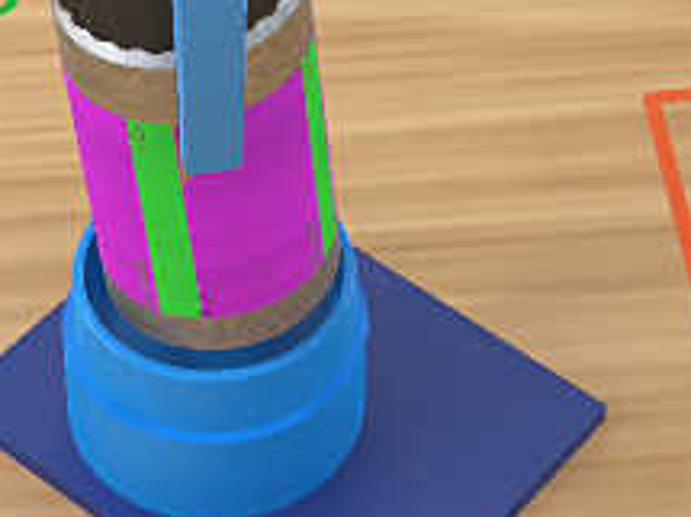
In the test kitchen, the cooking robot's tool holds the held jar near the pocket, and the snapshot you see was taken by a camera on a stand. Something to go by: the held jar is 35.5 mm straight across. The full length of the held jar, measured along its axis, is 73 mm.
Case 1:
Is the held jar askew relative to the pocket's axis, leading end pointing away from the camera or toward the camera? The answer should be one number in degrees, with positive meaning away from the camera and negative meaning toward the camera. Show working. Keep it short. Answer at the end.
Leading end at (223, 265)
10 mm back along its center line: (216, 220)
If it were straight, that would be at (222, 221)
The difference has a component of 0.7 px away from the camera
At about 5.12 px/mm, that's 0.7 / 5.12 = 0.1 mm
Its rear end leans asin(0.1 / 10) = 1° that way, so its leading end points toward the camera
Answer: -1
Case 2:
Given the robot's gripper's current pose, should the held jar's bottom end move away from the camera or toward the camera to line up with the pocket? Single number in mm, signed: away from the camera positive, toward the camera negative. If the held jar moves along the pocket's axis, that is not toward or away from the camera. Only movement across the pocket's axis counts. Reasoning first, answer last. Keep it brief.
Leading end at (223, 265), pocket at (214, 266)
Gap along the axis ≈ 1.6 mm
Pushed straight in, it lands at (223, 272)
Its miss has a component of 6.8 px toward the camera
Scale that way ≈ 5.11 px/mm
Offset = 6.8 / 5.11 = 1.3 mm
Answer: 1.3
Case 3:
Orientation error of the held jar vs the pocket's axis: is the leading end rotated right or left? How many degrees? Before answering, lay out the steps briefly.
Leading end at (223, 265)
10 mm back along its center line: (216, 220)
If it were straight, that would be at (222, 221)
The difference has a component of 6.2 px left
At about 6.78 px/mm, that's 6.2 / 6.78 = 0.9 mm
Its rear end leans asin(0.9 / 10) = 5° that way, so its leading end points right
Answer: right, 5°
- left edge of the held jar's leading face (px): (119, 275)
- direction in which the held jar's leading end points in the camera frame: [0.06, 0.77, 0.63]
